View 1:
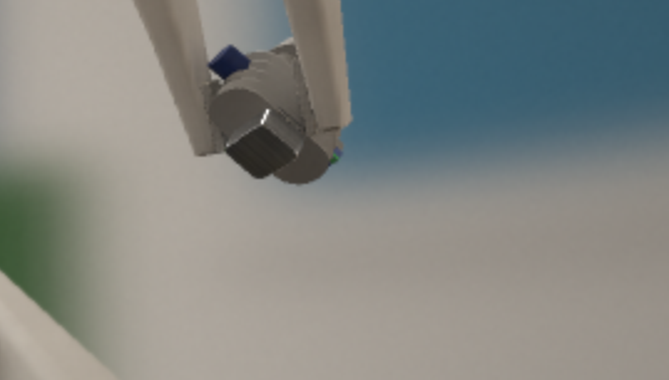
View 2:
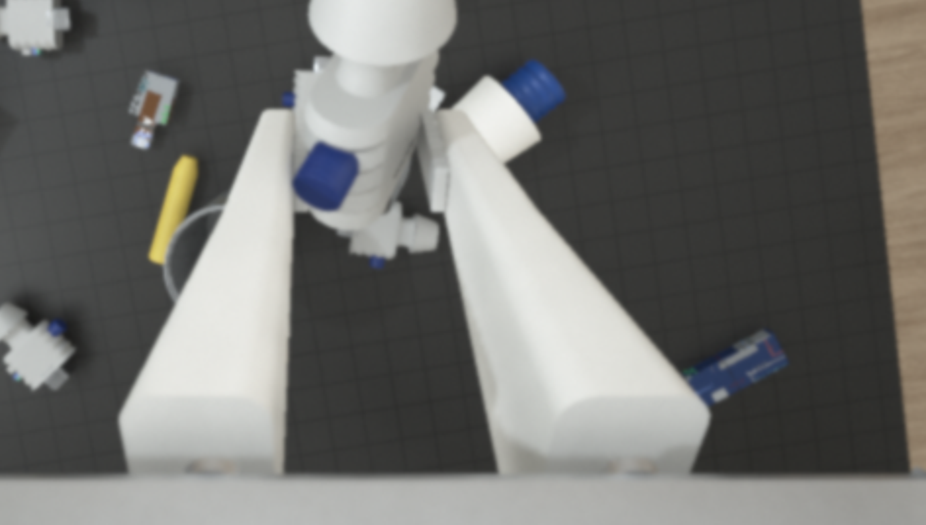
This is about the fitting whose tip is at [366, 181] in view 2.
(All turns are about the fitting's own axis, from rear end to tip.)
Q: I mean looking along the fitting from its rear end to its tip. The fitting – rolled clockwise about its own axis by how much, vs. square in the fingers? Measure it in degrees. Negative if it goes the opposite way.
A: +26
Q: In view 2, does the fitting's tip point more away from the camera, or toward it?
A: away
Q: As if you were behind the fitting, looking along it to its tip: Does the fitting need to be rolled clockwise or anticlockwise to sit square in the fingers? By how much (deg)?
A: anticlockwise, 26°
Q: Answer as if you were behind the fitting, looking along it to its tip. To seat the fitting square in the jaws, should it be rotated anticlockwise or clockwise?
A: anticlockwise
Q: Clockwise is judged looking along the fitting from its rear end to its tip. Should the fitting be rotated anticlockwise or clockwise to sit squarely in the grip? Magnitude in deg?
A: anticlockwise, 26°
